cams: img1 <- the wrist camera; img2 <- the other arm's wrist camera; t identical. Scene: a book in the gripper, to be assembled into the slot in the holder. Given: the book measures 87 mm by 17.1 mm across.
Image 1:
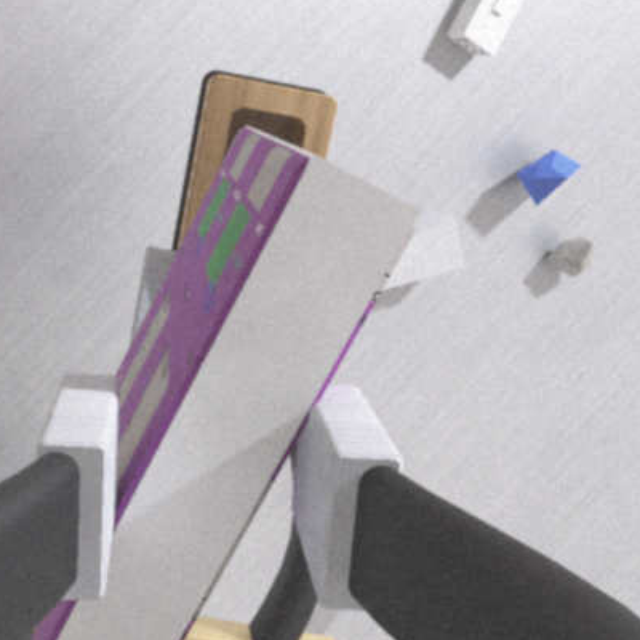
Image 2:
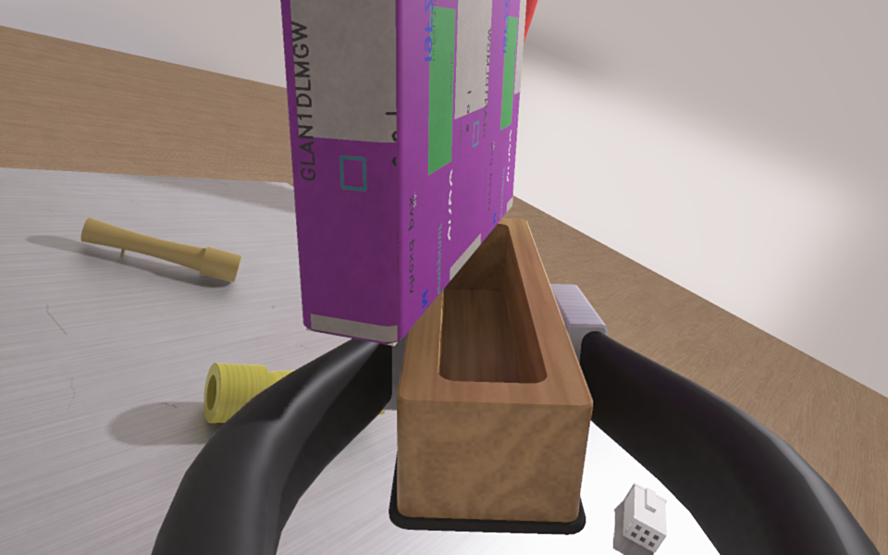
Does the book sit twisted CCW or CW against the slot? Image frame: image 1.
It sits twisted 17° CW.

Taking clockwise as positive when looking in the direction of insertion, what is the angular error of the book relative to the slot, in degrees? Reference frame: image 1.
17°

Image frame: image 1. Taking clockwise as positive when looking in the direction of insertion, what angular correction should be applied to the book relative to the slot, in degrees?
-17°

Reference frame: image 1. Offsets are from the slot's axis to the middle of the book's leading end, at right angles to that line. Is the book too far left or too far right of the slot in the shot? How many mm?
Left, 11.4 mm

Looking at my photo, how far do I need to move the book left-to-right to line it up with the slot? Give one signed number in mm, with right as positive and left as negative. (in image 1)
+11.4 mm

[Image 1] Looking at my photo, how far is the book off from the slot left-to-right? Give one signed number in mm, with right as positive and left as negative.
-11.4 mm

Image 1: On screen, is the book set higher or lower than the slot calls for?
lower

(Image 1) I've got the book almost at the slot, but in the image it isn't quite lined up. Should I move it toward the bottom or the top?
top

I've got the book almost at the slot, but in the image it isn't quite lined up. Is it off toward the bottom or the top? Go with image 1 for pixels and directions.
bottom

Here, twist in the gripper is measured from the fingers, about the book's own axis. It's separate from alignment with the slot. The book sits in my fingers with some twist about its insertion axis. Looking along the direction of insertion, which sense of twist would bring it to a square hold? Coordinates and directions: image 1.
Counterclockwise

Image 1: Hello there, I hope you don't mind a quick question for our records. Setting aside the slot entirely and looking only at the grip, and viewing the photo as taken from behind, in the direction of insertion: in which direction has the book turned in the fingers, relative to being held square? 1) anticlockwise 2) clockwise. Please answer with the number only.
2

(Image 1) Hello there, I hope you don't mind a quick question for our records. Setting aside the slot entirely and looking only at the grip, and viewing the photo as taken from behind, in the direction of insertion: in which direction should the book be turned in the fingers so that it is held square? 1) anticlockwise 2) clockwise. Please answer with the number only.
1
